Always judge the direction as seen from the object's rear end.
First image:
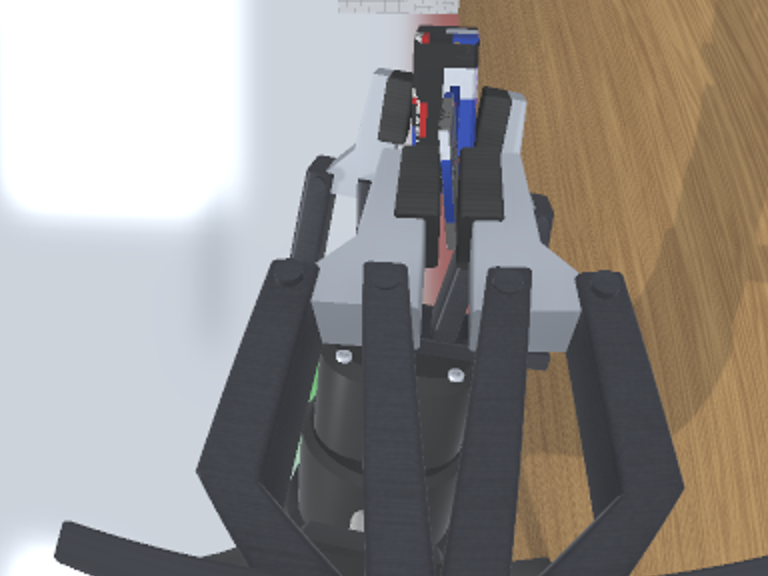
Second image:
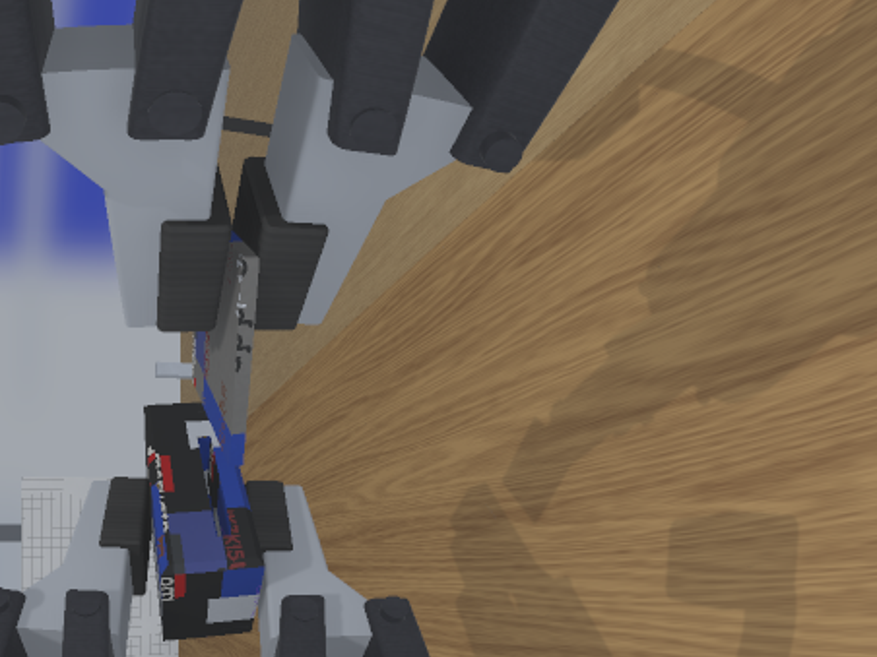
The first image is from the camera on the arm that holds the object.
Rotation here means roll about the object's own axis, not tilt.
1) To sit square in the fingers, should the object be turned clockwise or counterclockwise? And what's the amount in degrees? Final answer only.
Clockwise, 5.9°
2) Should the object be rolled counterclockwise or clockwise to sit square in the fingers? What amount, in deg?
Clockwise, 5.9°
